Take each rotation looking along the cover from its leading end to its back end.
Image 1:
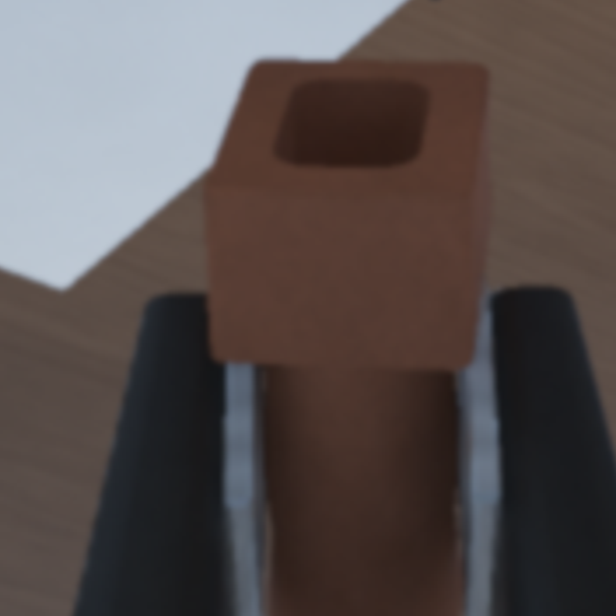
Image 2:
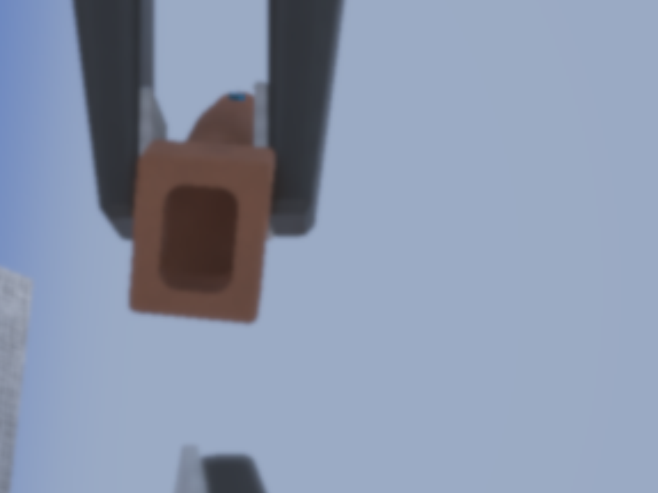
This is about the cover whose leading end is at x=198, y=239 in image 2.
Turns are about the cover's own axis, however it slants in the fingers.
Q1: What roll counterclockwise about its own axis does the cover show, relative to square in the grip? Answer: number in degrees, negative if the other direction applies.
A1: -7
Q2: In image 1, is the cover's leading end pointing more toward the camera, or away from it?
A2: Toward
